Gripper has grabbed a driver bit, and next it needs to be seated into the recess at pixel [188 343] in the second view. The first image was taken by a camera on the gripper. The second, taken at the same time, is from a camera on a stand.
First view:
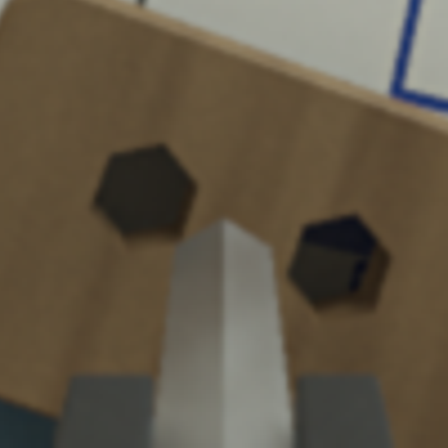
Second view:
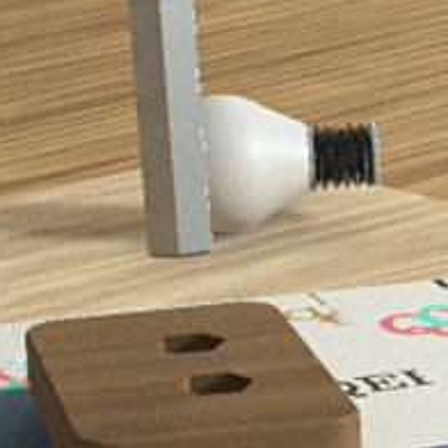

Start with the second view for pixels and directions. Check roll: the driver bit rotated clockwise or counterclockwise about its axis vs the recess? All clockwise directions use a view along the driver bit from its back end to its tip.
Counterclockwise
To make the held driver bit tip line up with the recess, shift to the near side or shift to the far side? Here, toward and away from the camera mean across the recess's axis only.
Far side
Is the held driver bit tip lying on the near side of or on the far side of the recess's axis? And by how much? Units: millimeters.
6.0 mm to the near side
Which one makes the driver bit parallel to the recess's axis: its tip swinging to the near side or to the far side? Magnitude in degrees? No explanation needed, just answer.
6 degrees to the far side
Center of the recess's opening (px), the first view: x=144, y=198
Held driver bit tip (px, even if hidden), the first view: x=222, y=275
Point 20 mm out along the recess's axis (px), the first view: x=160, y=256
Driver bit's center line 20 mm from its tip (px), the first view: x=222, y=339
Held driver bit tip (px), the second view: x=180, y=253
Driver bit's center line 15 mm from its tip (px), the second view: x=170, y=122
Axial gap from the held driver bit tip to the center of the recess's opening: 12.4 mm
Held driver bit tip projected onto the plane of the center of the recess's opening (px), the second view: x=187, y=358
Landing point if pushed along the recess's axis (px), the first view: x=208, y=238
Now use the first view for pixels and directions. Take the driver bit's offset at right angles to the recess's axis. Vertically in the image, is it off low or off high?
Low
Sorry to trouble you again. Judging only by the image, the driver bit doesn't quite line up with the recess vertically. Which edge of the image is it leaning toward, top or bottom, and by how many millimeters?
Bottom, 3.1 mm
